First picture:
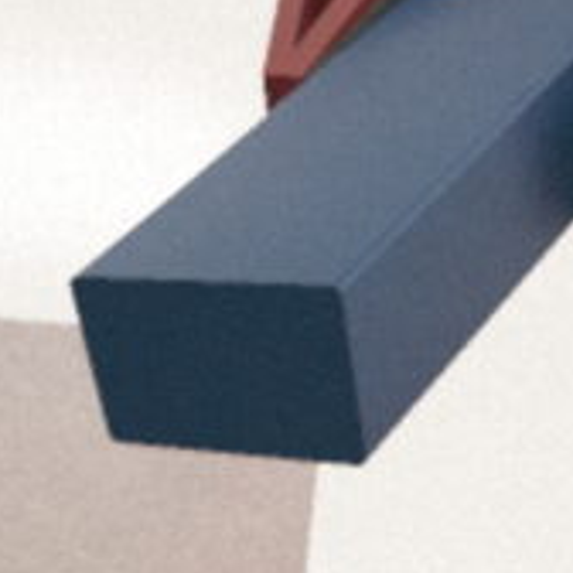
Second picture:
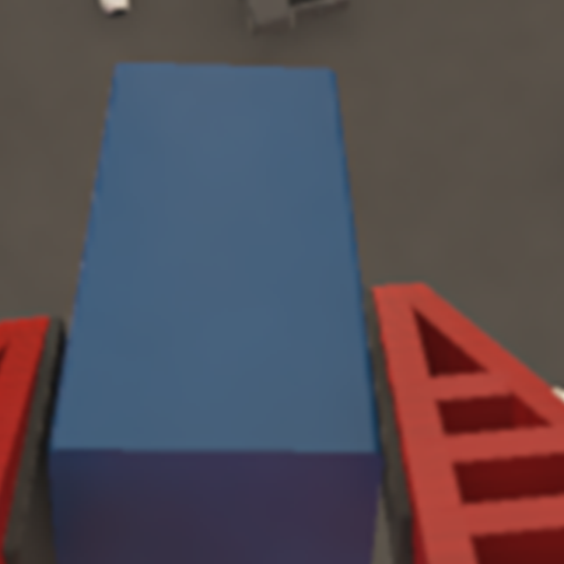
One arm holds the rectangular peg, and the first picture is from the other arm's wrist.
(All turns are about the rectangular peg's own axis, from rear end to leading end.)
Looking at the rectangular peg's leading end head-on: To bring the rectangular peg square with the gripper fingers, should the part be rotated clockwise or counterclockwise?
Clockwise
